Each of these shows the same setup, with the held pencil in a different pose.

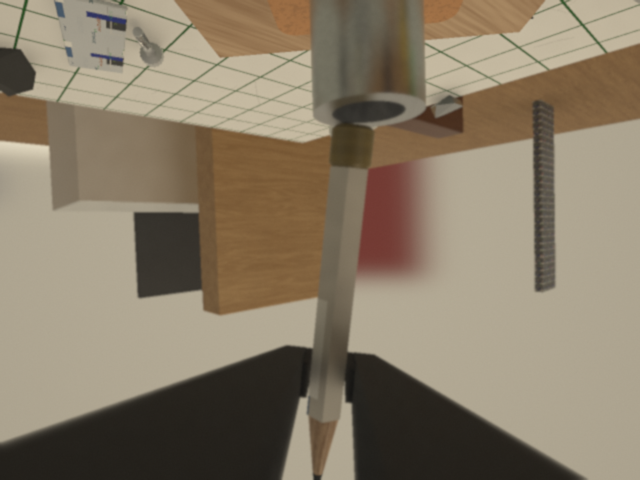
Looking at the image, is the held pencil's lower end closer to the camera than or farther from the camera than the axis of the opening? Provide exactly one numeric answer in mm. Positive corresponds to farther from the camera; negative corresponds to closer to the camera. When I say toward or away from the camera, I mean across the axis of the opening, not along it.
6.3
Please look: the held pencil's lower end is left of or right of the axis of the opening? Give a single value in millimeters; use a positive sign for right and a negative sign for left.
-3.5
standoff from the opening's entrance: 1.2 mm

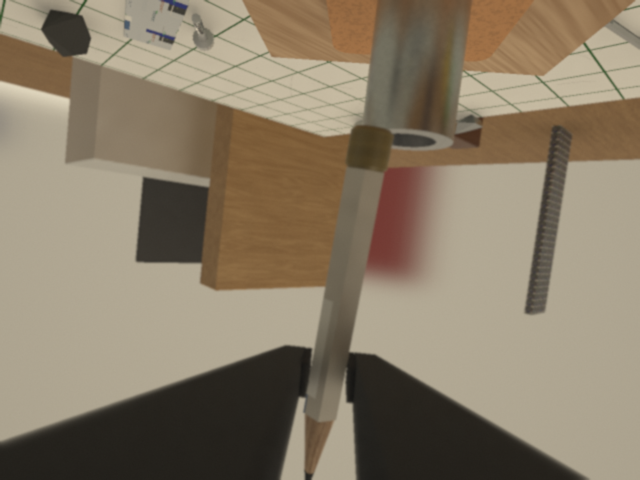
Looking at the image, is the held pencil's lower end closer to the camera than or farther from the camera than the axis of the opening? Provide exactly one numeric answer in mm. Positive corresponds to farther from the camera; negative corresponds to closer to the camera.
-16.3
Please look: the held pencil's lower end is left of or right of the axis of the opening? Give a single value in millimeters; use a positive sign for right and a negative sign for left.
-8.8
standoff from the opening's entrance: 1.4 mm

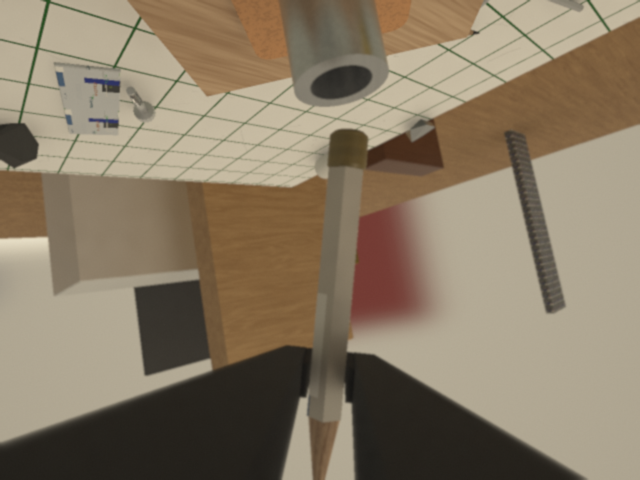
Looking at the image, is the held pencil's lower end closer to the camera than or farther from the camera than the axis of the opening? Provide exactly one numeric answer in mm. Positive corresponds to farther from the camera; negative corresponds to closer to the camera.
4.2
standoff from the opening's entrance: 12.2 mm
